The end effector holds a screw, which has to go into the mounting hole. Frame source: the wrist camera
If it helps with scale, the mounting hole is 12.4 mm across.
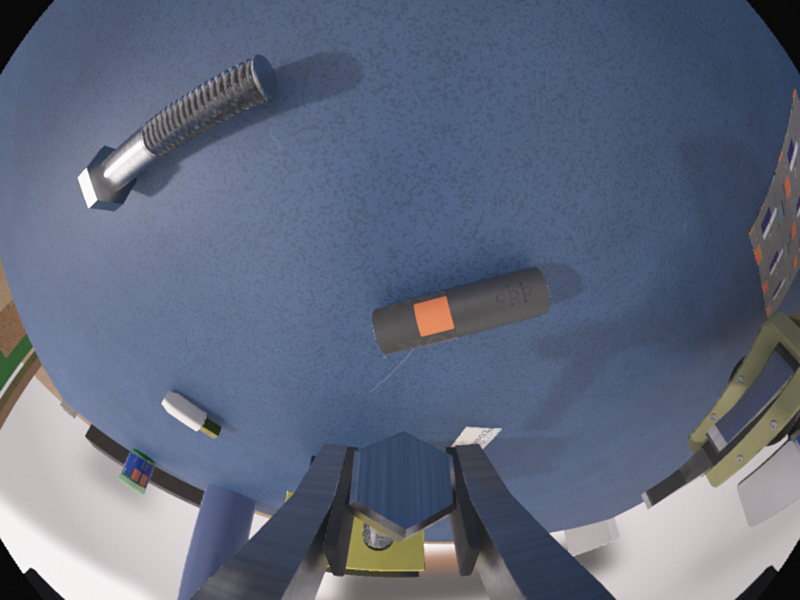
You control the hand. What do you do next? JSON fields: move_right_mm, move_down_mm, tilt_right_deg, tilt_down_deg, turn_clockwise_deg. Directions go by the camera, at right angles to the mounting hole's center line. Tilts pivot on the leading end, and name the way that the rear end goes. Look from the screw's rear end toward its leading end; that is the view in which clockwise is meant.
{"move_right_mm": 0.1, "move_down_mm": 0.0, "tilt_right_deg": -4, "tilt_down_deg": 0, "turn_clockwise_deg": 0}
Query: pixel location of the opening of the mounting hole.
[378, 537]
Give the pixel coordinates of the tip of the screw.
[378, 533]
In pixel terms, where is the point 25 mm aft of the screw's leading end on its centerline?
[383, 522]
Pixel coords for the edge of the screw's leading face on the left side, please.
[362, 532]
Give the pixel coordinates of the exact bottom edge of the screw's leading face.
[377, 547]
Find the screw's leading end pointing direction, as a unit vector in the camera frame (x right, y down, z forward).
[-0.14, 0.80, 0.58]
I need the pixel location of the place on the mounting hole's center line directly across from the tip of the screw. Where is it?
[378, 533]
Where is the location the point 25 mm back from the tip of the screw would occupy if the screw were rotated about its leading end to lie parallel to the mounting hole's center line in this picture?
[378, 522]
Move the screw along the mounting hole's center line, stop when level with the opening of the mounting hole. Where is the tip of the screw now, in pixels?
[378, 537]
